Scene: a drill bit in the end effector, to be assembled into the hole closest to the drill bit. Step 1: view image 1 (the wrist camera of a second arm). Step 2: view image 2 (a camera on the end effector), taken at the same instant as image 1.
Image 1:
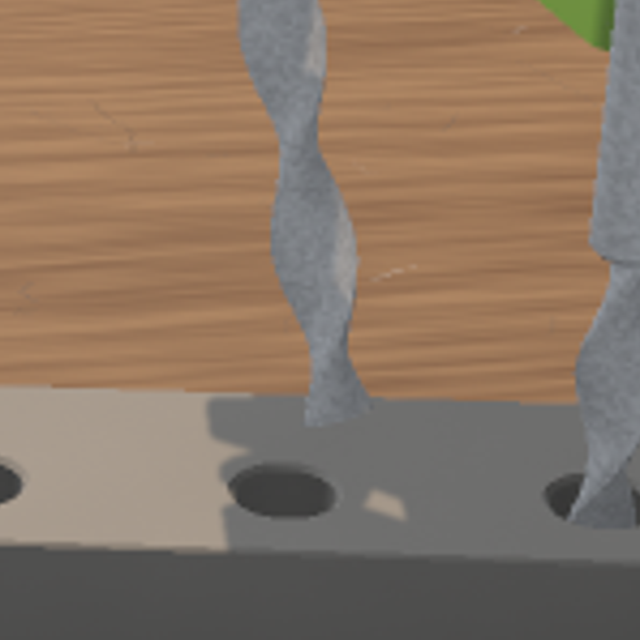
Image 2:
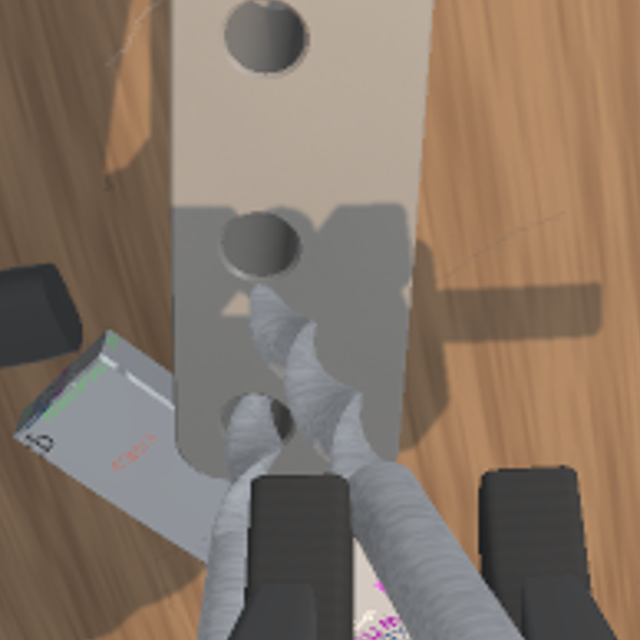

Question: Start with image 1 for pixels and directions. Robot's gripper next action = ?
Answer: Swing the drill bit's rear end 11° right and 16° to the near side, pivoting on its leading end. Move the drill bit 5 mm left and 2 mm to the near side. Then slide it straight in.
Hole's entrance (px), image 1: [285, 490]
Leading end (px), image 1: [338, 417]
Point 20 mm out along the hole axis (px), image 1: [295, 308]
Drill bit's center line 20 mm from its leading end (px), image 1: [309, 217]
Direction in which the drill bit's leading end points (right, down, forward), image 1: [0.16, 0.95, 0.27]
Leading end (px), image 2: [271, 307]
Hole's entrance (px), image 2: [259, 247]
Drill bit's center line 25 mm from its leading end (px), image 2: [317, 390]
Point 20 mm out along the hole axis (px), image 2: [246, 331]
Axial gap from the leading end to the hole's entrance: 7 mm
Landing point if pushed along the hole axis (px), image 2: [274, 278]
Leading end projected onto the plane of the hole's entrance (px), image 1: [334, 480]
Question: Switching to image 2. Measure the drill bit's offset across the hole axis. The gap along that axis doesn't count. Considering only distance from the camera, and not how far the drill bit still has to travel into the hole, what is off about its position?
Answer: It is too far from the camera
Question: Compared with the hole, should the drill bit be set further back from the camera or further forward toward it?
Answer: Further forward
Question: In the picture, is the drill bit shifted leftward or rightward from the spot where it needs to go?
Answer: It's shifted rightward.
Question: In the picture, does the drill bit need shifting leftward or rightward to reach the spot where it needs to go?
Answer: It needs shifting leftward.
